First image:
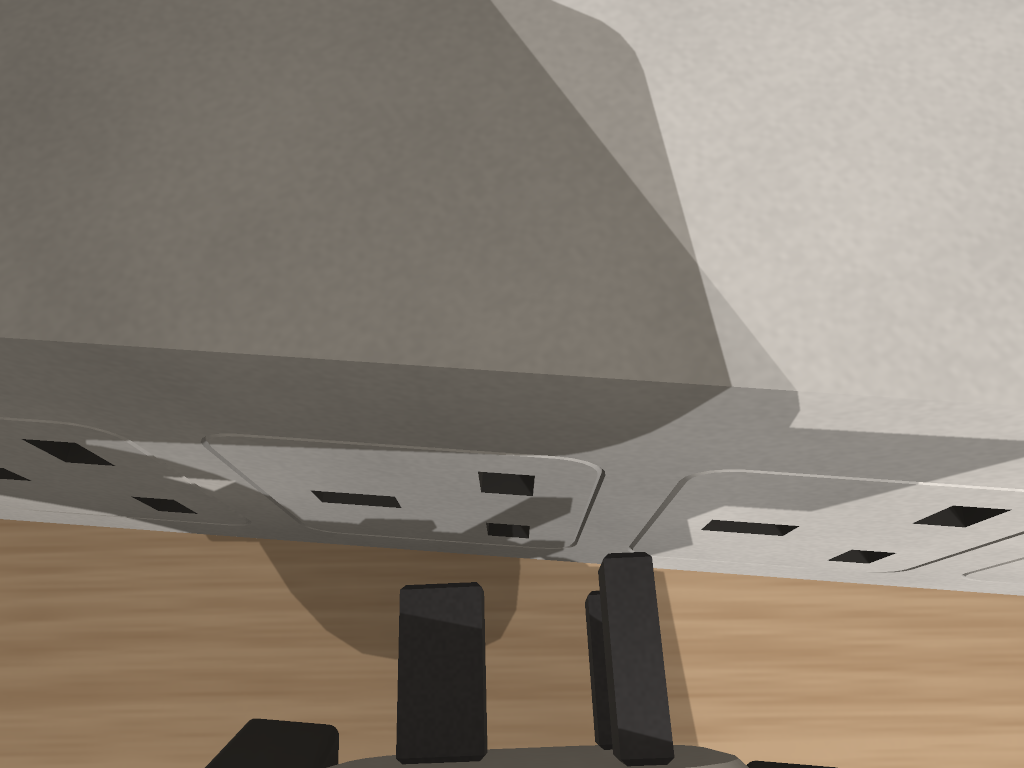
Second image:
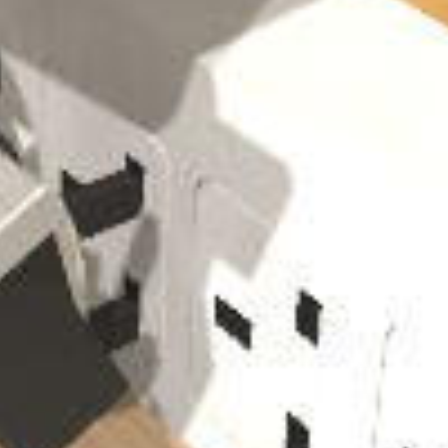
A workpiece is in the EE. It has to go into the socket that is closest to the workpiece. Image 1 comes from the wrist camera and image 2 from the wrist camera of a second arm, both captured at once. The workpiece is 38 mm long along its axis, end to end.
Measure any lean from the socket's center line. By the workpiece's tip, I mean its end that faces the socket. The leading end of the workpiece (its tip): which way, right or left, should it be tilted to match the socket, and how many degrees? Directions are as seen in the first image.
Right, 6°

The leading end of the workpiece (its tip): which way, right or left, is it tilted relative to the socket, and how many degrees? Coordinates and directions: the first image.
Left, 6°

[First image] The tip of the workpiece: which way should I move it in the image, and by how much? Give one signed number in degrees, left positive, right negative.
-6°

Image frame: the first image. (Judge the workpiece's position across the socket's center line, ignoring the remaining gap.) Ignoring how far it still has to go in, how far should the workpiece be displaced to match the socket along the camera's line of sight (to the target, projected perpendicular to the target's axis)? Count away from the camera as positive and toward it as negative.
+6 mm

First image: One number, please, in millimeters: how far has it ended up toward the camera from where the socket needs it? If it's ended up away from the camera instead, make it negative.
+6 mm

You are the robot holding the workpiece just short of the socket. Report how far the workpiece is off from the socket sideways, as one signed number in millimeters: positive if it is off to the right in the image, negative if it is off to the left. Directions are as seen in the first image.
+11 mm

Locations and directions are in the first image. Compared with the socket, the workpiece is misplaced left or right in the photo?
Right
